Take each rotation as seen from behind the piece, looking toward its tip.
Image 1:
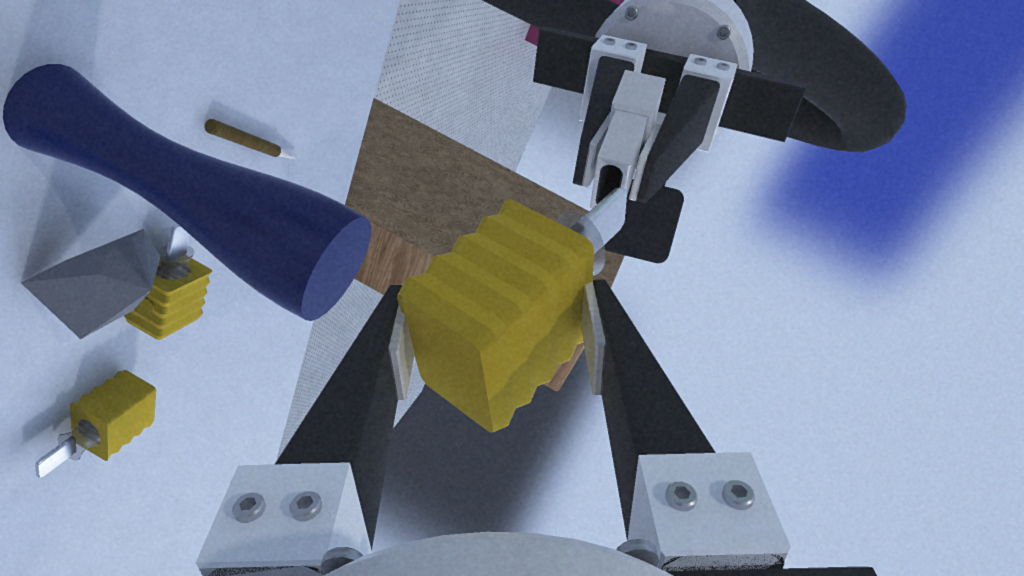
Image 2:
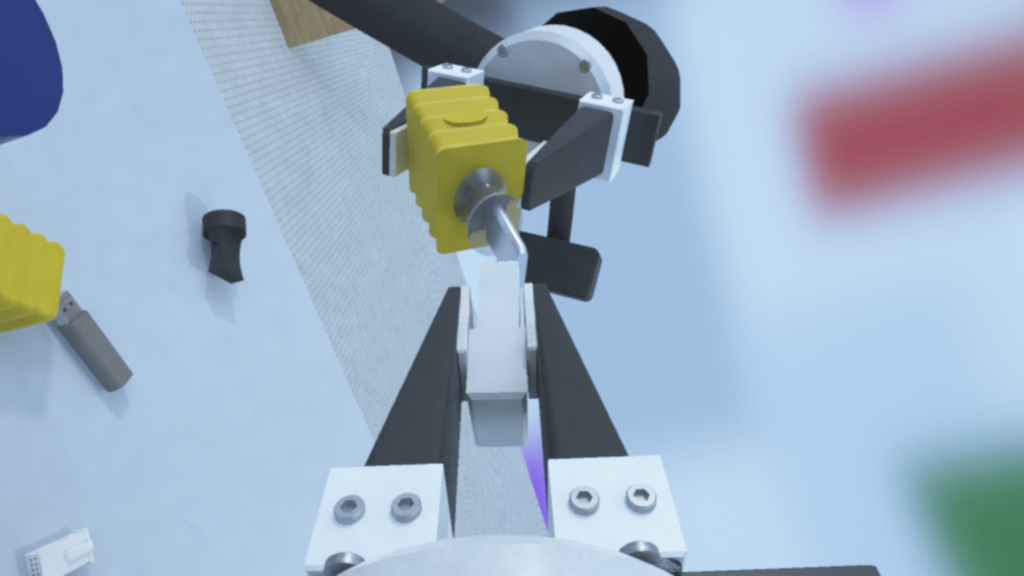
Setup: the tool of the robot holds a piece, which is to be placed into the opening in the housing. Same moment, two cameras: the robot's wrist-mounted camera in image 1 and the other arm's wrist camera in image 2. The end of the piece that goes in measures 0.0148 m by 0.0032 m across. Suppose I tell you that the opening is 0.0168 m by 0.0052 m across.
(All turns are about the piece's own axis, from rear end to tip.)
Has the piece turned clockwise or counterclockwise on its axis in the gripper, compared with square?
counterclockwise
